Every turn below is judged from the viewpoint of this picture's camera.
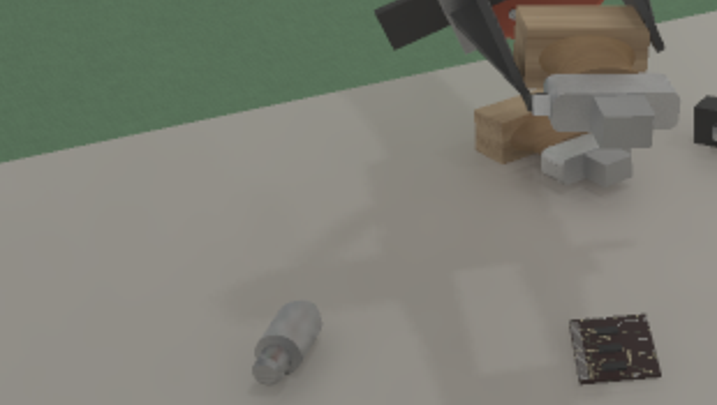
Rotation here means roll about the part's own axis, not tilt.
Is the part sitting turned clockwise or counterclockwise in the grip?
Clockwise

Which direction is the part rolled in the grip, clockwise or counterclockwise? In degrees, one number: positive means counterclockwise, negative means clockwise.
-27
